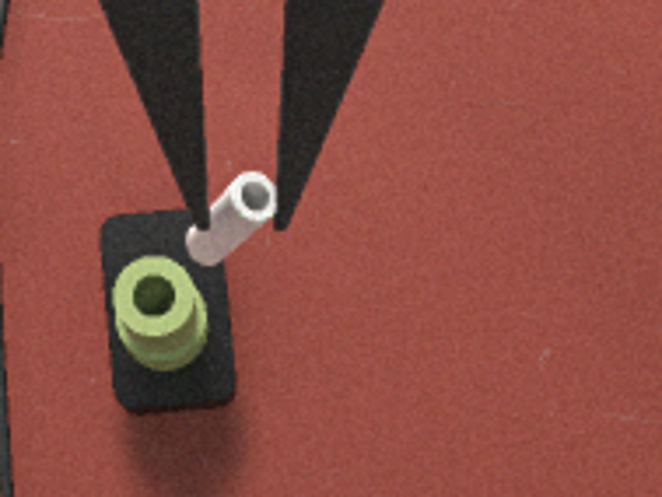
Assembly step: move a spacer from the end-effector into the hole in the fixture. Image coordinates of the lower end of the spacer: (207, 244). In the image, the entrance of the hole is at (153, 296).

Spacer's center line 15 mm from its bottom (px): (231, 220)
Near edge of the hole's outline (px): (158, 316)
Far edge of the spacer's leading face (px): (203, 222)
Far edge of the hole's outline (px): (149, 275)
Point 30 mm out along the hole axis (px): (139, 252)
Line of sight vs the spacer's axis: 25.8°
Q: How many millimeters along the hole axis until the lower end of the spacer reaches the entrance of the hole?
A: Can't tell exactly from this far: roughly 8 to 30 mm. A closer look would settle it.
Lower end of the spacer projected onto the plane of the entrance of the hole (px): (210, 274)
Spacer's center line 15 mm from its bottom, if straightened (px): (204, 217)
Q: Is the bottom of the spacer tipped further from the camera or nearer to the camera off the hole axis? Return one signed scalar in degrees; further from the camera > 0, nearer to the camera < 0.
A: +5.5
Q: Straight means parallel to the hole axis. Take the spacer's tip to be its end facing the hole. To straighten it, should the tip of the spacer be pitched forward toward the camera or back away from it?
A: The tip should be pitched forward toward the camera.
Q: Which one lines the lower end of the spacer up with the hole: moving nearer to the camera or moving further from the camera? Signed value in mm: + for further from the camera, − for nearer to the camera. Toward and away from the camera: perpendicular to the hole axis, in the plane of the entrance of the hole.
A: -2.1
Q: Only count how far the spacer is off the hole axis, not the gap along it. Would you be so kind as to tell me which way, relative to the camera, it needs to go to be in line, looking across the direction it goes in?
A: Toward the camera
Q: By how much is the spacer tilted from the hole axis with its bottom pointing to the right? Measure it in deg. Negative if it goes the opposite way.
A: -19.8
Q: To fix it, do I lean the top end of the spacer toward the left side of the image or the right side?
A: Left side
